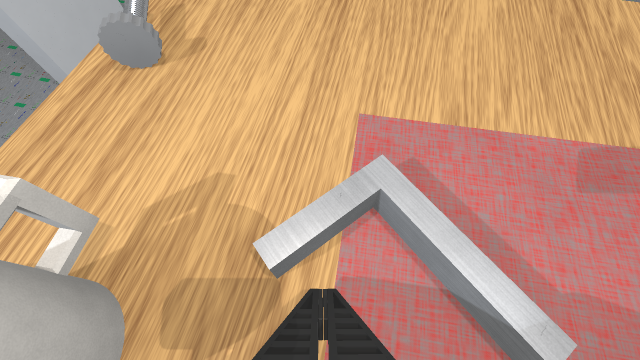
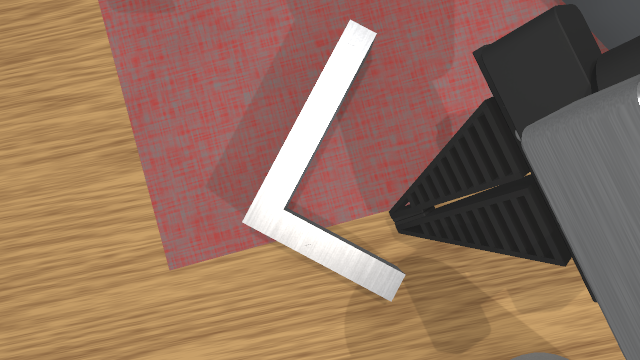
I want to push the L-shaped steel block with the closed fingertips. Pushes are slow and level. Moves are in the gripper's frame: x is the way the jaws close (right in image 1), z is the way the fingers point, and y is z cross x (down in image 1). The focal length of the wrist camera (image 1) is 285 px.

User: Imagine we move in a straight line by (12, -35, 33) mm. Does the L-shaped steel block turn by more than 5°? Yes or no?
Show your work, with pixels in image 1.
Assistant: The push goes from (322, 298) to (345, 203).
In image 1, it goes mostly up.
The center of mass is at (395, 240).
The push's line passes left of the center of mass.
Pushing up, left of the center of mass, turns it clockwise.
Answer: Yes
